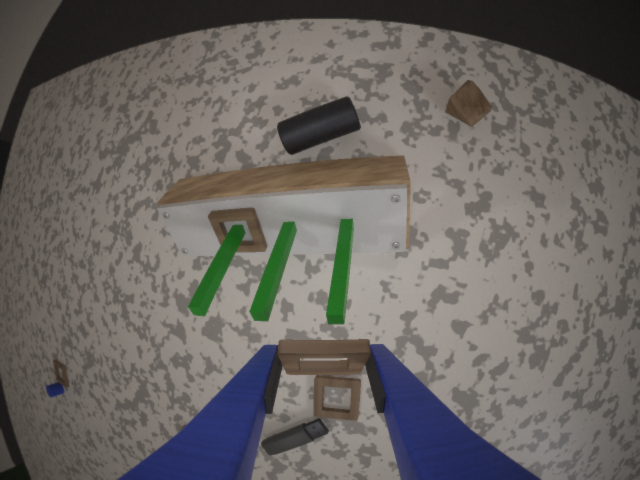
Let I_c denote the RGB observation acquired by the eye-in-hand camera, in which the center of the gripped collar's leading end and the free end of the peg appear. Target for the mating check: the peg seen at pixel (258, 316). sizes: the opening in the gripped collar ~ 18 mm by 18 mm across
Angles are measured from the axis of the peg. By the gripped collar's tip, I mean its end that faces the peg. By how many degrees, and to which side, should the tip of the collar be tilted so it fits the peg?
10° to the right
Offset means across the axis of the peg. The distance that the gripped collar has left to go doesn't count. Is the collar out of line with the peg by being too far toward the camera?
Yes
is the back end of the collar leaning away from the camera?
yes
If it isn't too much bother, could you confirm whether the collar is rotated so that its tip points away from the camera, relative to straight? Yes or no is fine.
No
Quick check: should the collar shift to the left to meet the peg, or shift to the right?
It should shift to the left.
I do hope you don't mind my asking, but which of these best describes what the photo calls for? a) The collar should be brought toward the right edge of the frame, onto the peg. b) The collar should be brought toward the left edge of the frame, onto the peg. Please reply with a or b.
b
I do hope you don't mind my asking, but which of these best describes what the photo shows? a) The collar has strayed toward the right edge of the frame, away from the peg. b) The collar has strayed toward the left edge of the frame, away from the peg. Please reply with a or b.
a
